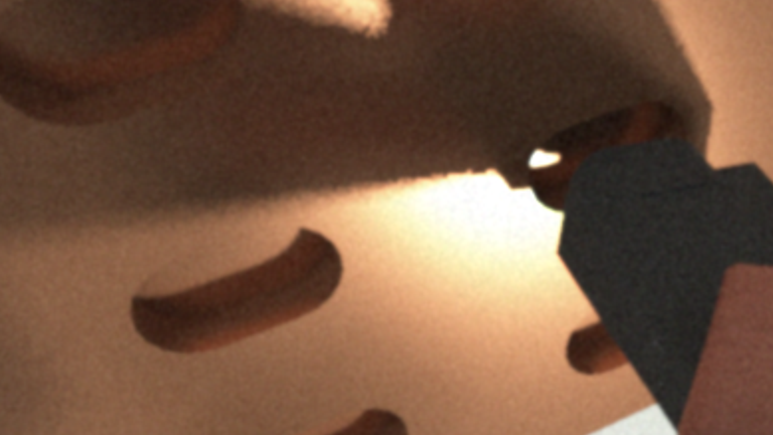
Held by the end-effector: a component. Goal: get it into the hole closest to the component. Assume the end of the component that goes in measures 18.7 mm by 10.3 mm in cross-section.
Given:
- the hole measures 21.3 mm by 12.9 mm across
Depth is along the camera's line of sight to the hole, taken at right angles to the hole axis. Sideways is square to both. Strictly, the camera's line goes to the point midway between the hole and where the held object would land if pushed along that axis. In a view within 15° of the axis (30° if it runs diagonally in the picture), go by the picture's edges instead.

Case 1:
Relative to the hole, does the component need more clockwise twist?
No.
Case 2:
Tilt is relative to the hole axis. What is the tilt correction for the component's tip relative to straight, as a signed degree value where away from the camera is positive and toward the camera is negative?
+6°
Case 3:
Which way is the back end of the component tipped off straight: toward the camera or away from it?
The back end is tipped away from the camera.
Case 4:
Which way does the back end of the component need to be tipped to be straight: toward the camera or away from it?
The back end needs to be tipped toward the camera.
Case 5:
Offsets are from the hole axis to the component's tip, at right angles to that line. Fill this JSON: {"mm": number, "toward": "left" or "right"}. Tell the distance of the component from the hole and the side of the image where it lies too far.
{"mm": 0.9, "toward": "right"}
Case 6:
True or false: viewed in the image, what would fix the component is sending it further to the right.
False
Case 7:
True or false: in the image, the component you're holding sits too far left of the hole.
False
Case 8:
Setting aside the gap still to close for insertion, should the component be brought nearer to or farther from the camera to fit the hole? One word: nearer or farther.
nearer
